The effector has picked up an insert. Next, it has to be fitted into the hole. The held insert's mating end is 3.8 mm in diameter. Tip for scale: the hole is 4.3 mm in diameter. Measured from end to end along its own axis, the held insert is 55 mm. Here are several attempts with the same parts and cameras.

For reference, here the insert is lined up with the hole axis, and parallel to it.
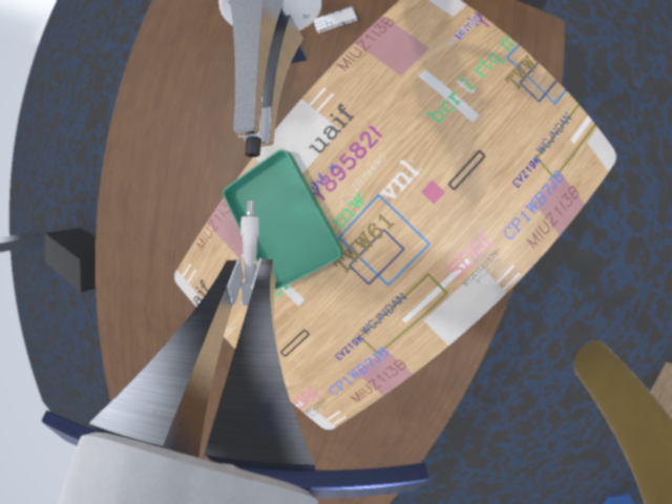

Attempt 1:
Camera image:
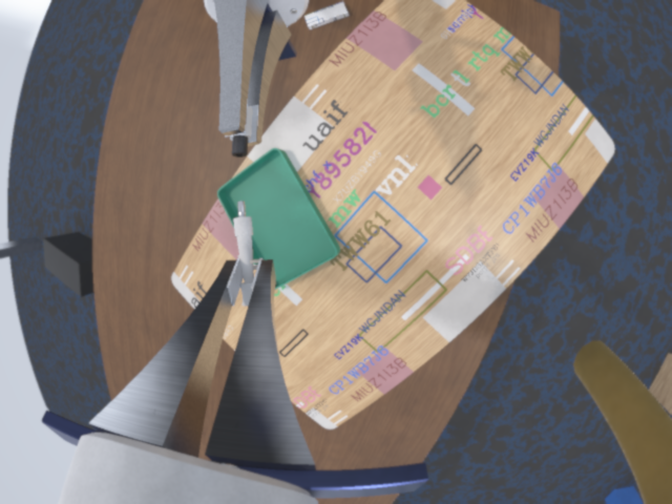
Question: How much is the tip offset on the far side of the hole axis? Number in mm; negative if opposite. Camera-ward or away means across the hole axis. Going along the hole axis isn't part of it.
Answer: 3.8
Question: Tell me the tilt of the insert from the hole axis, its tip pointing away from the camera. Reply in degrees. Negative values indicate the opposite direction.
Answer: -0.3
